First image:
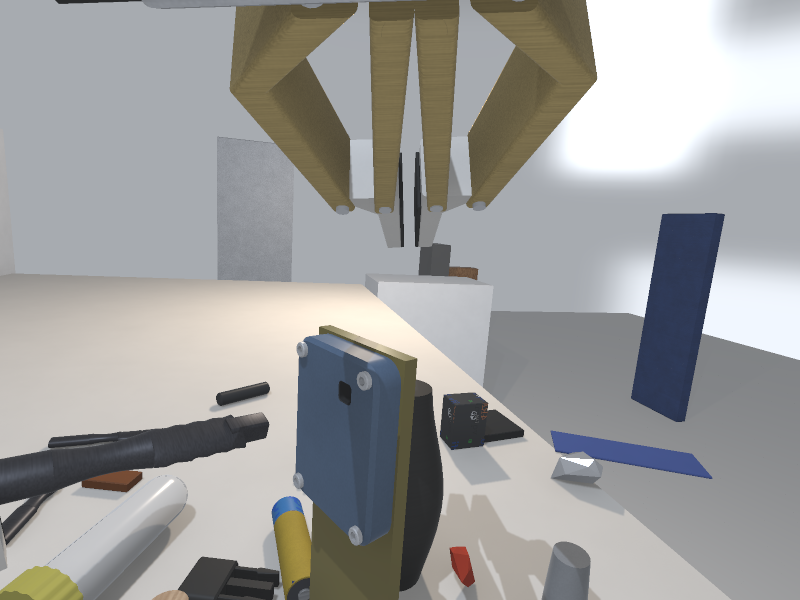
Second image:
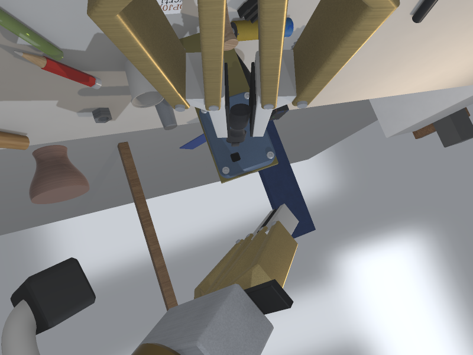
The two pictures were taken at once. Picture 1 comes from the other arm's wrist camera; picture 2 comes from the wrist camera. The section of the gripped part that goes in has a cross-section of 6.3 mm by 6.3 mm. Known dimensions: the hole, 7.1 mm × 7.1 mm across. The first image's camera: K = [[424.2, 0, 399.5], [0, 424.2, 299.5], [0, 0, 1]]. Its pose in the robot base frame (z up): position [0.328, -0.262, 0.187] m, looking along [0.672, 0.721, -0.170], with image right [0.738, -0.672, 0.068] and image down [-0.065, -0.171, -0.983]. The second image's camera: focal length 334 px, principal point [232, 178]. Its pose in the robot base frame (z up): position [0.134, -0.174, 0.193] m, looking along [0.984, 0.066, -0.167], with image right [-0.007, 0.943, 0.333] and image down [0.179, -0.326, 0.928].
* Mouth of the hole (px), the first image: [344, 393]
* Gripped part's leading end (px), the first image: [264, 425]
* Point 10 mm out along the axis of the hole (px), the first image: [320, 399]
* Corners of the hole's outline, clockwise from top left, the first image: [339, 380], [351, 386], [350, 406], [338, 399]
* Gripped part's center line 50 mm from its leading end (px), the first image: [55, 469]
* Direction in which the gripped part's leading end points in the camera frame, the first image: [0.74, 0.00, 0.68]
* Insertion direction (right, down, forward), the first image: [0.74, -0.06, 0.67]
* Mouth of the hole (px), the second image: [235, 157]
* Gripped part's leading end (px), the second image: [235, 142]
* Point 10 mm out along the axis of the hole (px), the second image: [235, 154]
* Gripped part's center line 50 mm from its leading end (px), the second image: [238, 124]
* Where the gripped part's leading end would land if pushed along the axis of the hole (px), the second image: [234, 152]
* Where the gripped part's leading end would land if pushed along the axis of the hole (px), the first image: [343, 403]
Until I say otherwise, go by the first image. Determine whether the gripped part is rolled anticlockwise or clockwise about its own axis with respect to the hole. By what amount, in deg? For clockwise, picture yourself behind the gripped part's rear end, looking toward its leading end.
Clockwise, 16 degrees
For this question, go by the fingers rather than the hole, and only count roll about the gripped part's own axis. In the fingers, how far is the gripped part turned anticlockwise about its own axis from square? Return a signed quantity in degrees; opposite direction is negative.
2
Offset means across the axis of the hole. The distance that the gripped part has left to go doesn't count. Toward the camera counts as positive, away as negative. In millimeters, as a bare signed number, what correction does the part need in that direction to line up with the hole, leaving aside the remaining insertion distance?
2.4
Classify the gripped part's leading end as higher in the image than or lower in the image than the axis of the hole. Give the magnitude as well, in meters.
Lower, 0.0033 m
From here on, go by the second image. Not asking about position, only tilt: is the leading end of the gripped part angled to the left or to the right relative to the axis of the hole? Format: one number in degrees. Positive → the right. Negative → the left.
-1
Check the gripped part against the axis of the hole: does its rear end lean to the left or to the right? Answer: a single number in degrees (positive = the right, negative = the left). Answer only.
1
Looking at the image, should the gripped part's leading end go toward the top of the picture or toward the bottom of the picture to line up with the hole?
Down
